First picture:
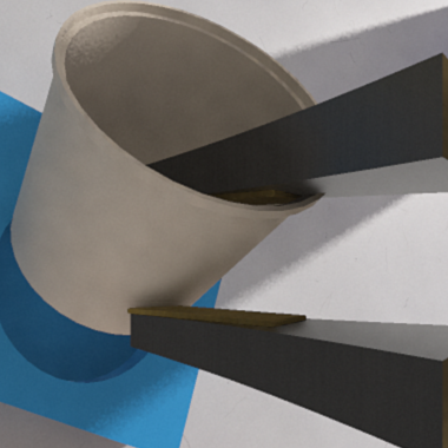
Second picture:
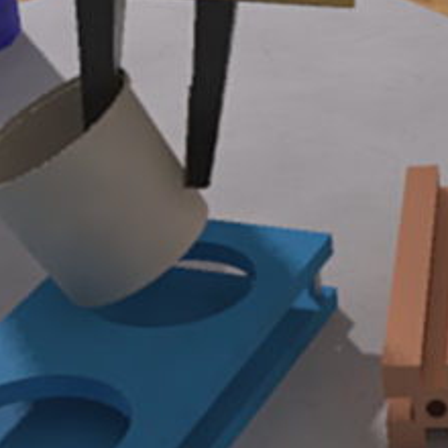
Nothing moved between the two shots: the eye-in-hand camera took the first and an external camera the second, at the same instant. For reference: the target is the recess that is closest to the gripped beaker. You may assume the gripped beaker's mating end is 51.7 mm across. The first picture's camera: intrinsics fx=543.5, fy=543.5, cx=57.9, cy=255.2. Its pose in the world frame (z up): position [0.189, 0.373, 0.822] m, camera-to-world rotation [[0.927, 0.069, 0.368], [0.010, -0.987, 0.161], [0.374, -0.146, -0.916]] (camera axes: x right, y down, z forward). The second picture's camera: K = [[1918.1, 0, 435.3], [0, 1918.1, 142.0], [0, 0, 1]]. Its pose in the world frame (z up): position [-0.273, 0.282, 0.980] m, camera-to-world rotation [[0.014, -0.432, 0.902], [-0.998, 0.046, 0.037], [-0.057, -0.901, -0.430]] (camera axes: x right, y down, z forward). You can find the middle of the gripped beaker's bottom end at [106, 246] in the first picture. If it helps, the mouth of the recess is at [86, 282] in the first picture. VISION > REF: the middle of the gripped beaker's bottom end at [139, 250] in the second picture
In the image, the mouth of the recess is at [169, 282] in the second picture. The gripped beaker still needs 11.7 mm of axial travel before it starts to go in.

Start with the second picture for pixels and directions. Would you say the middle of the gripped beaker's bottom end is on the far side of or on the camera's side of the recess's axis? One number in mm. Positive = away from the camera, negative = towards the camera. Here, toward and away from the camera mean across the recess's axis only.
2
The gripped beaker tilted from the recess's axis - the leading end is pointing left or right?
Right
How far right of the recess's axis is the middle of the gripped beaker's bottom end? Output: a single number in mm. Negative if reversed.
-8
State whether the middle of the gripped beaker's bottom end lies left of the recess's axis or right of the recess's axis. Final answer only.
Left
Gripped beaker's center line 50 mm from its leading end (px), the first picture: [200, 94]
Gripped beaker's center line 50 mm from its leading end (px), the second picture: [46, 128]
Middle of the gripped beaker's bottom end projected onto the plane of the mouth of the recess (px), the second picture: [143, 283]
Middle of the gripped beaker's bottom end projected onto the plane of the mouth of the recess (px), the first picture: [88, 253]
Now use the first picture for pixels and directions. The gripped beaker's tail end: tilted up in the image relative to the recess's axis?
Yes
